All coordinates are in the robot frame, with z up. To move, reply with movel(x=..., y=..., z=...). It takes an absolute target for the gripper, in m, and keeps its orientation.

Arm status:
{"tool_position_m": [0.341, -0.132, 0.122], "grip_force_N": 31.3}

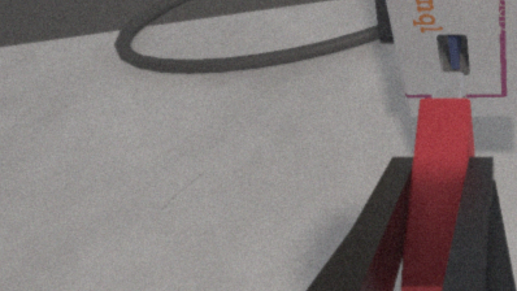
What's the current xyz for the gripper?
[0.341, -0.132, 0.122]
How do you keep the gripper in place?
movel(x=0.341, y=-0.132, z=0.122)
